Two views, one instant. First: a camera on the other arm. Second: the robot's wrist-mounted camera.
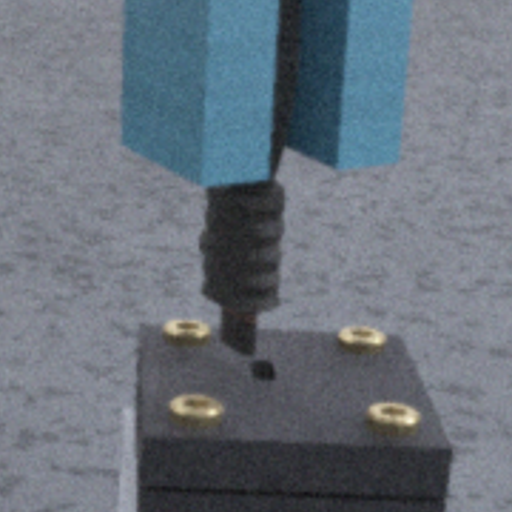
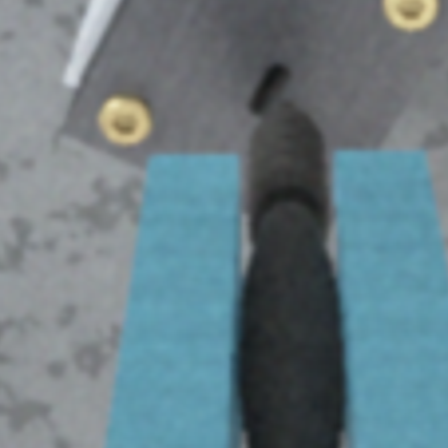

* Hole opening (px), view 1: (262, 370)
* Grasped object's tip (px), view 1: (237, 347)
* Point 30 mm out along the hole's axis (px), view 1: (283, 102)
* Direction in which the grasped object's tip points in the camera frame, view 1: [-0.03, 0.91, 0.41]
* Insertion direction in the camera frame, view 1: [-0.05, 0.93, 0.37]
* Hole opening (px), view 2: (269, 90)
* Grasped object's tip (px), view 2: (286, 124)
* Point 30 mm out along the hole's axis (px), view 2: (256, 279)
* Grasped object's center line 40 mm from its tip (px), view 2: (292, 400)
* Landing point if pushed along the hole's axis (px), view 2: (286, 113)
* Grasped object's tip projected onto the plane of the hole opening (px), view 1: (236, 364)
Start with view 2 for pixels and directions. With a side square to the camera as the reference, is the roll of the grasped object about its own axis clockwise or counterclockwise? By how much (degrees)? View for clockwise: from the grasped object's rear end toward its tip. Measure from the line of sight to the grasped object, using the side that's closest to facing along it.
0.0°
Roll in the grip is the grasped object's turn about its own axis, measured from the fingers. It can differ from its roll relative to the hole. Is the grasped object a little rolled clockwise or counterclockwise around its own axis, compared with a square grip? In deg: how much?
0.0°
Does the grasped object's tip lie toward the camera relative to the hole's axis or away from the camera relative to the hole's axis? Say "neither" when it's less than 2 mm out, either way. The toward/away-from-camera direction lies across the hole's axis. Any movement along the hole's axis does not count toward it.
Away
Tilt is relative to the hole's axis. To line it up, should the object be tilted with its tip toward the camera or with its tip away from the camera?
Tilt it 2.0° with its tip toward the camera.
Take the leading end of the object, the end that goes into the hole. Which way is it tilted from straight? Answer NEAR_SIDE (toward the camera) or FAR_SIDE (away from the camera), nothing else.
FAR_SIDE
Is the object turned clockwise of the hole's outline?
No.
